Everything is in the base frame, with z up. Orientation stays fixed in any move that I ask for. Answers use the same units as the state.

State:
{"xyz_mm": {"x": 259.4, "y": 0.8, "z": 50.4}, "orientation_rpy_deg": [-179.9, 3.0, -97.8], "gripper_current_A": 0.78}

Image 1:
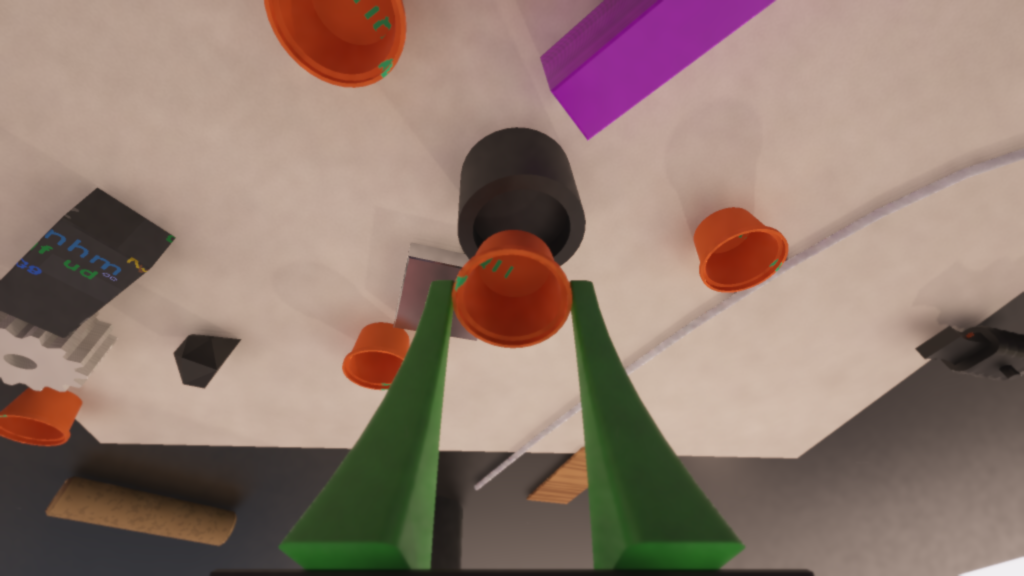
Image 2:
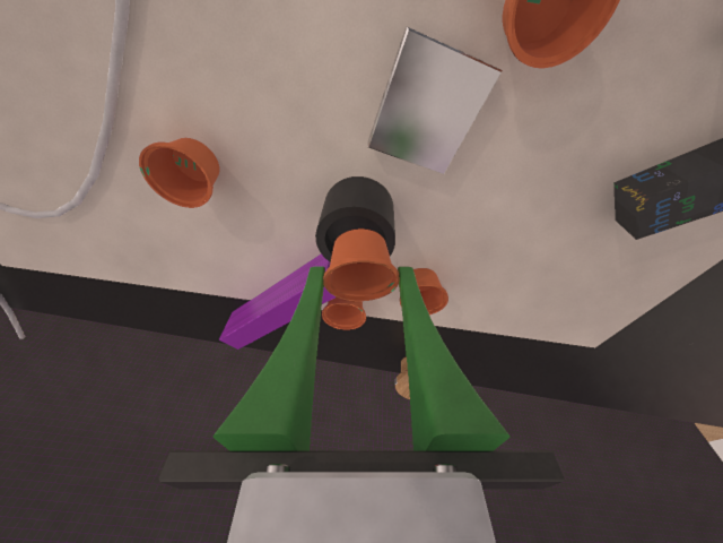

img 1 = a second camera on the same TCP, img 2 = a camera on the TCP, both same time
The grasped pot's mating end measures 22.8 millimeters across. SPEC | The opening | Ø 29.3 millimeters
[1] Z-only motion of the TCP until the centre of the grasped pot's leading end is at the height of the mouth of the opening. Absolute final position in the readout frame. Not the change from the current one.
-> {"x": 259.4, "y": 0.8, "z": 40.8}
